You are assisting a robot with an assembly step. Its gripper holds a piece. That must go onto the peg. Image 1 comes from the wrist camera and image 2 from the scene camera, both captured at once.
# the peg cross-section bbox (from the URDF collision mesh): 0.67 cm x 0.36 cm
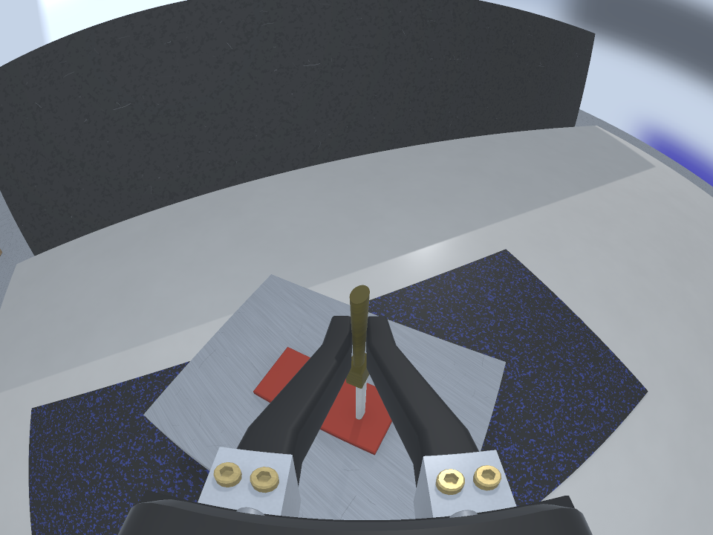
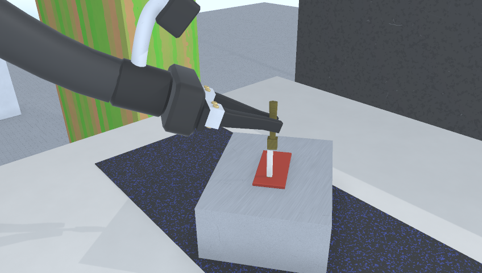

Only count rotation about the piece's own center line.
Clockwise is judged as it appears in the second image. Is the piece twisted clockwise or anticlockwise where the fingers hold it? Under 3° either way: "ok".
clockwise
